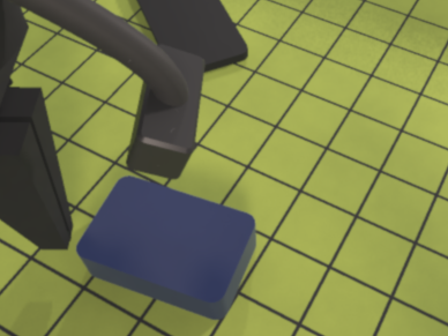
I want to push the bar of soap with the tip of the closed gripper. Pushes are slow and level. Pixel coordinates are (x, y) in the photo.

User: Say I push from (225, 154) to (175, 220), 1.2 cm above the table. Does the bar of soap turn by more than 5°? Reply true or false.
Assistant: true
